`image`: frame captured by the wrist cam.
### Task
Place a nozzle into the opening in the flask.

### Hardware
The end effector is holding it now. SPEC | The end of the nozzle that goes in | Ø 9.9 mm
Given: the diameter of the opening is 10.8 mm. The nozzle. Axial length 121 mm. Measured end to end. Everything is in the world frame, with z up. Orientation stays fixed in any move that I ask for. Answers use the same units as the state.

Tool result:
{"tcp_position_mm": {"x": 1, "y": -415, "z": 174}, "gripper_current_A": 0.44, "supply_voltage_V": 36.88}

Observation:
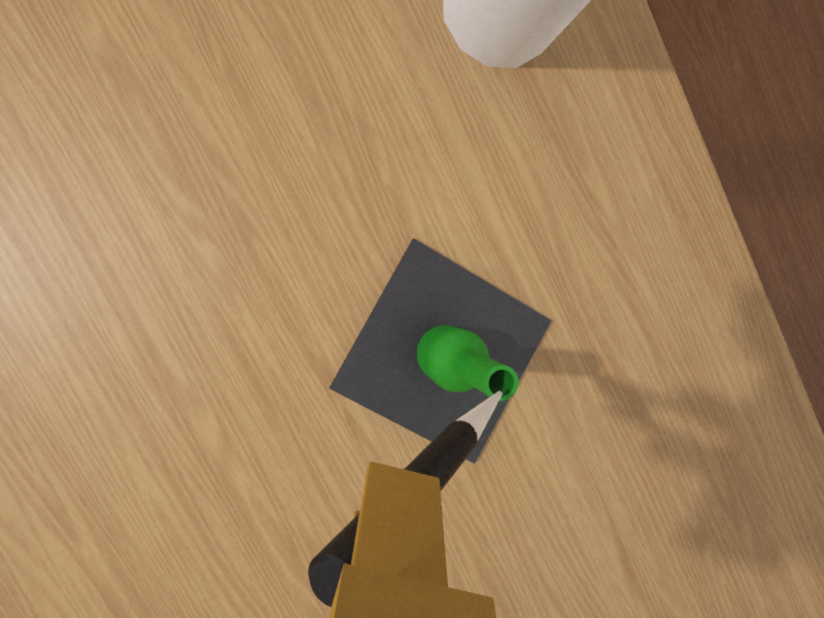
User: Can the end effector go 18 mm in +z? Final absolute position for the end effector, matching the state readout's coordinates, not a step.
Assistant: {"x": 1, "y": -415, "z": 192}
